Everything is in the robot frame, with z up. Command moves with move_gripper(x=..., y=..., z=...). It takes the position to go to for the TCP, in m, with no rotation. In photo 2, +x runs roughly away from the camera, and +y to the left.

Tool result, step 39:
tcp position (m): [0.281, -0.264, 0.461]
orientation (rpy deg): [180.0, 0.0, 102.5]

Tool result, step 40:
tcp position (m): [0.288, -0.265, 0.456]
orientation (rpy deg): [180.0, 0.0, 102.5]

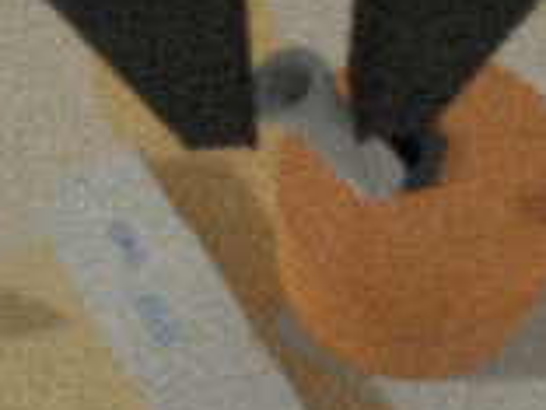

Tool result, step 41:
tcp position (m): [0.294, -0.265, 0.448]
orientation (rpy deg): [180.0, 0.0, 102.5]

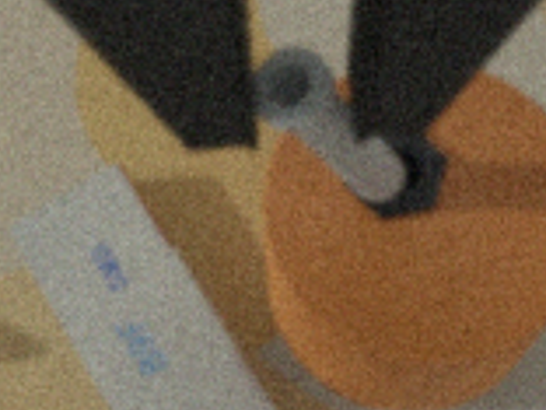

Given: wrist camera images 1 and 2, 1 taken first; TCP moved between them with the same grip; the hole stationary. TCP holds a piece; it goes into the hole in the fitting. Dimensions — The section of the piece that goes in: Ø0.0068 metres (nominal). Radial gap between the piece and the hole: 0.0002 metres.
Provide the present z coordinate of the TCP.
0.448 m
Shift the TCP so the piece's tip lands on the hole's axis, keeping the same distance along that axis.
move_gripper(x=0.296, y=-0.267, z=0.448)
